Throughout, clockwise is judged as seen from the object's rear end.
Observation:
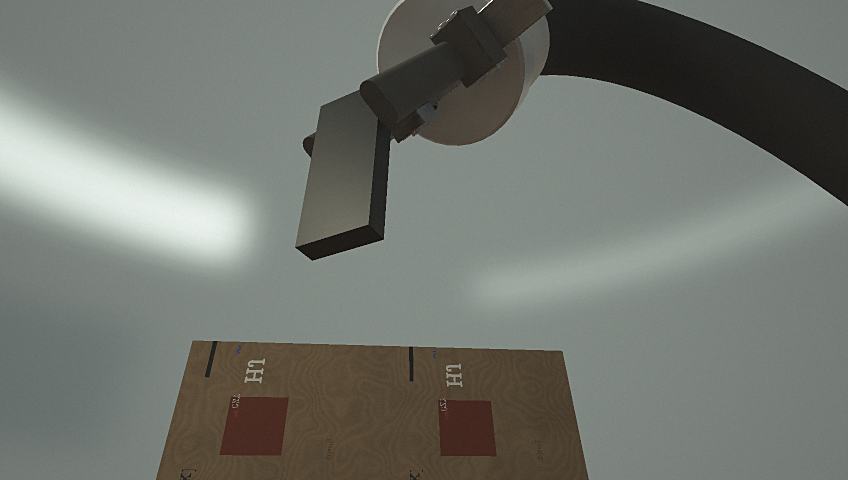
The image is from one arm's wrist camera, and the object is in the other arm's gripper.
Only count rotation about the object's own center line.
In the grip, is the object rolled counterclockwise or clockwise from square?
Counterclockwise

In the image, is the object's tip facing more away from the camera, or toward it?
Toward

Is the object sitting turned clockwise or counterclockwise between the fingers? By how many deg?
Counterclockwise, 20°
